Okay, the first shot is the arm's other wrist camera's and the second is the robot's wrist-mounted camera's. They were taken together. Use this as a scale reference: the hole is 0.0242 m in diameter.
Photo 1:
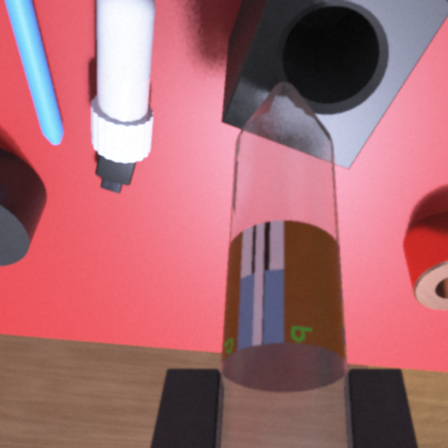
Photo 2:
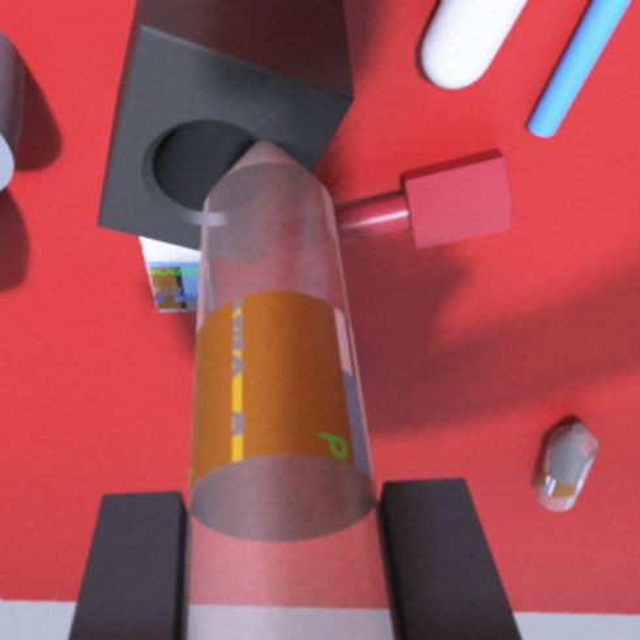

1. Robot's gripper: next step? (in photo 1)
Tilt the grasped sample tube's tail end 2° right and 8° toward the camera, pivoting on its leading end. Move the grasped sample tube 12 mm right and 5 mm toward the camera. Then push it straight in.
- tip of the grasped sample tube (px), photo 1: (284, 92)
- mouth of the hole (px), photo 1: (331, 62)
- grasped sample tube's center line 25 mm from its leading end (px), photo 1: (284, 164)
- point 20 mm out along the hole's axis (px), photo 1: (338, 107)
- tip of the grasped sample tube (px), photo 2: (264, 153)
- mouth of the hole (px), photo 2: (209, 177)
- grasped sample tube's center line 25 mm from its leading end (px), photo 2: (268, 235)
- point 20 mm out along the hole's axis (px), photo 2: (206, 251)
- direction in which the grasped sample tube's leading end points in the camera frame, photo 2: [-0.02, -0.80, 0.61]
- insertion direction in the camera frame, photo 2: [0.00, -0.88, 0.48]
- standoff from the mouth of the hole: 2 mm
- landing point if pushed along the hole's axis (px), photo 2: (264, 148)
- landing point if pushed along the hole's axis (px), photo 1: (284, 89)
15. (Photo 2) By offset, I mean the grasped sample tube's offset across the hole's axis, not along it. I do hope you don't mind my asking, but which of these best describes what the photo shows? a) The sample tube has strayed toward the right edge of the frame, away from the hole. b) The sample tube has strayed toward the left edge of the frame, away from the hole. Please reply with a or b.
a
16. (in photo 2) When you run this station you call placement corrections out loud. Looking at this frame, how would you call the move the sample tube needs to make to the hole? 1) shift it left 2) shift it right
1
